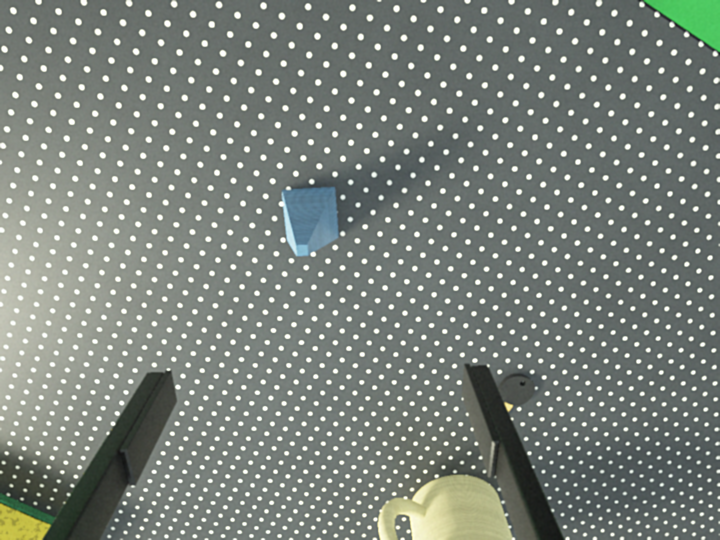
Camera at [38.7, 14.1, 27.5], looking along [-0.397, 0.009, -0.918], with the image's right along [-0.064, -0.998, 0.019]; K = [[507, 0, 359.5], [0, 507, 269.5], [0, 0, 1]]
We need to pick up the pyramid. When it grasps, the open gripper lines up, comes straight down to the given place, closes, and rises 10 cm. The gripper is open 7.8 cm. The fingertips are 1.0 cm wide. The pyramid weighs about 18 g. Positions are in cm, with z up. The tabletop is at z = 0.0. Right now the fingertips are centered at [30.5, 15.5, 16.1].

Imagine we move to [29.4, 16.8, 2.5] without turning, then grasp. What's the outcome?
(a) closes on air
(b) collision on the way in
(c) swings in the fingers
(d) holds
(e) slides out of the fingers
d

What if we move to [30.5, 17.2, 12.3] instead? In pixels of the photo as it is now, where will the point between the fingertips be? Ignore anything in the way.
[275, 318]

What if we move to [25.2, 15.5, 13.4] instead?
[337, 459]
